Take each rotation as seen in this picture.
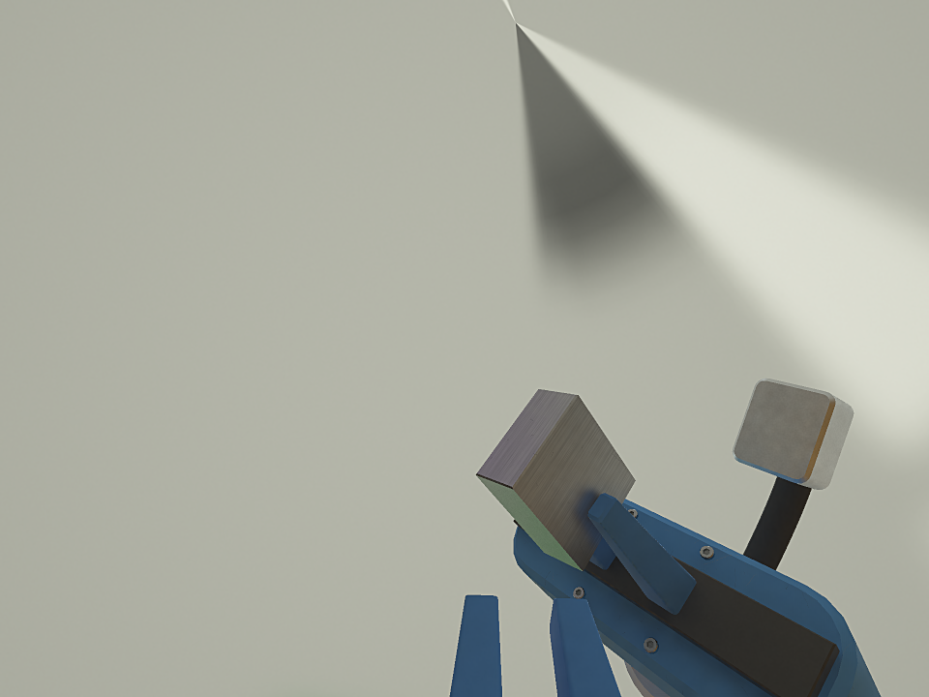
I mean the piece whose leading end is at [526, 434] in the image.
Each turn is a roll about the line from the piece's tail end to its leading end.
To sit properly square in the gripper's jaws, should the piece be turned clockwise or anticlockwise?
clockwise
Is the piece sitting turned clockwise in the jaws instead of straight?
no
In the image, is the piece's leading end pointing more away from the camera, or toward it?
toward
